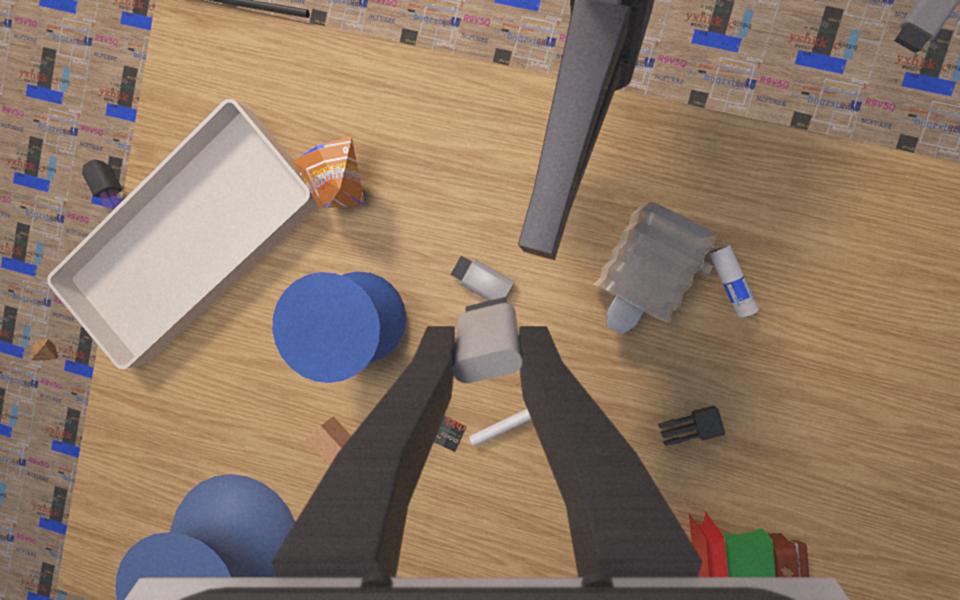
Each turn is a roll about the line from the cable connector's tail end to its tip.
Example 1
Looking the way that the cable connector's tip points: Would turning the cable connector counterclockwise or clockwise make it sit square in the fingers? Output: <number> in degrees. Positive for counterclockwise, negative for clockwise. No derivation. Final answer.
-15
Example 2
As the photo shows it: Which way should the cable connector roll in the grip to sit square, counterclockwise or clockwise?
Clockwise
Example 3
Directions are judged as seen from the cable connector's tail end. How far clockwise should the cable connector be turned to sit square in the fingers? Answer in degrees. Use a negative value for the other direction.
15
